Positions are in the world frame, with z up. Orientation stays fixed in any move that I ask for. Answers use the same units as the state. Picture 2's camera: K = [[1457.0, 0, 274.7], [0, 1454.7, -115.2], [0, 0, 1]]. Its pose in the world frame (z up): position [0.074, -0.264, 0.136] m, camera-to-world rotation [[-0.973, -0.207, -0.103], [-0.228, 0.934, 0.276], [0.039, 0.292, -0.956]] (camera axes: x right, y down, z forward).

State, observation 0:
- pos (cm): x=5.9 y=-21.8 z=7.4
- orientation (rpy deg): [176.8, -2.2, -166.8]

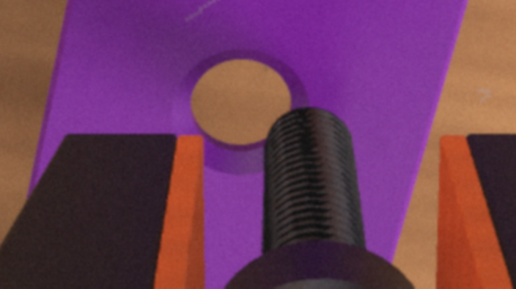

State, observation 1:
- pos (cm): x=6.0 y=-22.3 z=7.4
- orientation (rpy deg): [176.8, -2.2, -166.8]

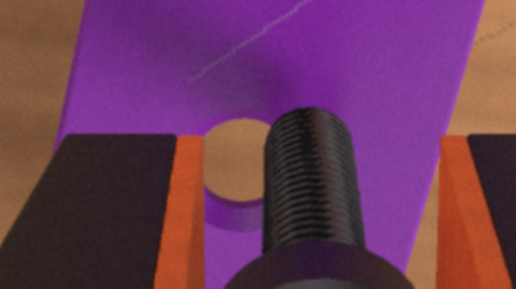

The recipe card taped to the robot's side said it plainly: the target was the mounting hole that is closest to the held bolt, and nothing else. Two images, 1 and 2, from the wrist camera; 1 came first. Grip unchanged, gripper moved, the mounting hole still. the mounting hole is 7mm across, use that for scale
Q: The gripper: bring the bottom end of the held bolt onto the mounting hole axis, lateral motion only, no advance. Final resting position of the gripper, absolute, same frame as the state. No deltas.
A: x=6.3 y=-21.9 z=7.4

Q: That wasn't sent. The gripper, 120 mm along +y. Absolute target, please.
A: x=6.0 y=-10.3 z=7.4

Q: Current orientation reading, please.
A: [176.8, -2.2, -166.8]
